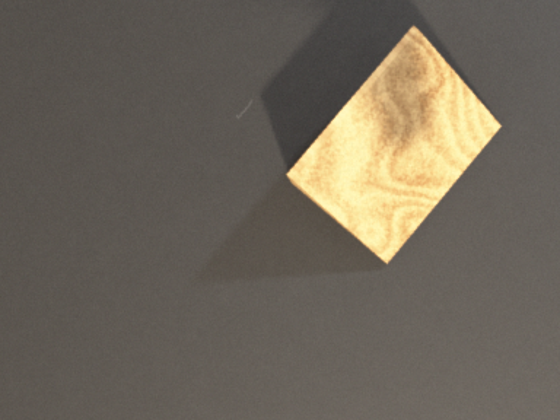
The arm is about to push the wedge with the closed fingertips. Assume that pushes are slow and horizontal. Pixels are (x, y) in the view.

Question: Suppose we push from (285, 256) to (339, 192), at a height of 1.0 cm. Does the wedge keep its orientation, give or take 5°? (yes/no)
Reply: yes
